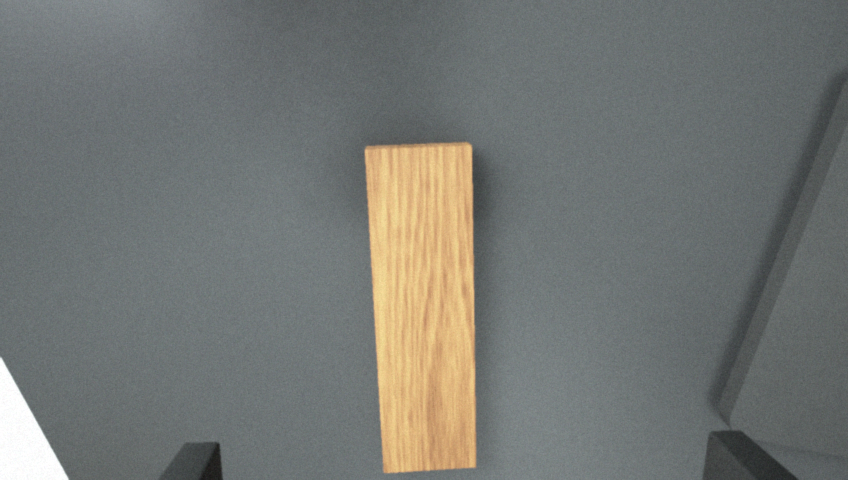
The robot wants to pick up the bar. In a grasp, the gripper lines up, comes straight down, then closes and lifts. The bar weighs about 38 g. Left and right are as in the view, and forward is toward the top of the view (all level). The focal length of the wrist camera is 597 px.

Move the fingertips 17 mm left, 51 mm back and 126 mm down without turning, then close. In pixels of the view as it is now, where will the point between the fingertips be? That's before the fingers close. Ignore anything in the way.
[387, 392]

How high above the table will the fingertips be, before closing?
3 mm

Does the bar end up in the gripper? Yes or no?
Yes

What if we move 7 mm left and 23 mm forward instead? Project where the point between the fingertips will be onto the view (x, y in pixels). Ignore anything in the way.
[432, 363]

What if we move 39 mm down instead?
[449, 377]

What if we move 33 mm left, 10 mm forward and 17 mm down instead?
[301, 384]

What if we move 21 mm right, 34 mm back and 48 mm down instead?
[519, 468]

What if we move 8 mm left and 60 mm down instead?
[413, 343]

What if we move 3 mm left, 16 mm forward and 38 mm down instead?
[437, 319]
